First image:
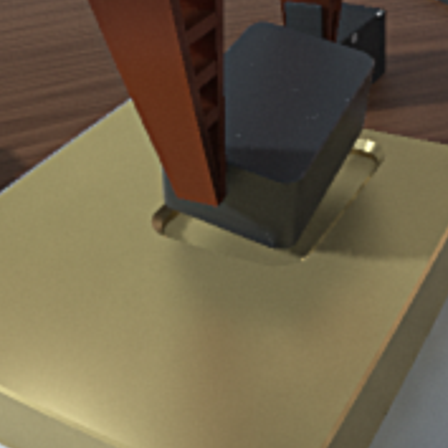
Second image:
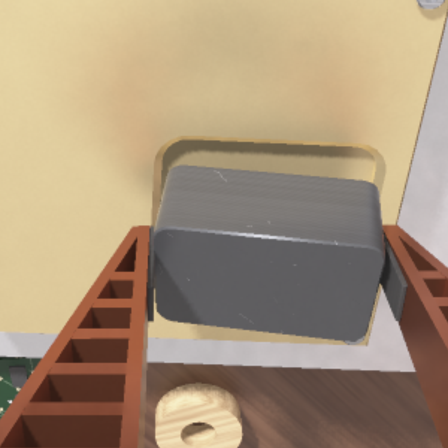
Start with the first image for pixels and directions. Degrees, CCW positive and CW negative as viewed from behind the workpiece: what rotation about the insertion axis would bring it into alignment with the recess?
-3°

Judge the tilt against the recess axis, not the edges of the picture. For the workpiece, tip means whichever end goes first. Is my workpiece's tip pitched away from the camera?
Yes.

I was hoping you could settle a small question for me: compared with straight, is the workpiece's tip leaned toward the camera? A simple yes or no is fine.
No

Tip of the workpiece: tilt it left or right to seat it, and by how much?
Right by 6°

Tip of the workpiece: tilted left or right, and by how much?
Left by 6°

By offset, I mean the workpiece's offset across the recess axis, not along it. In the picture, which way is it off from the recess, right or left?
left
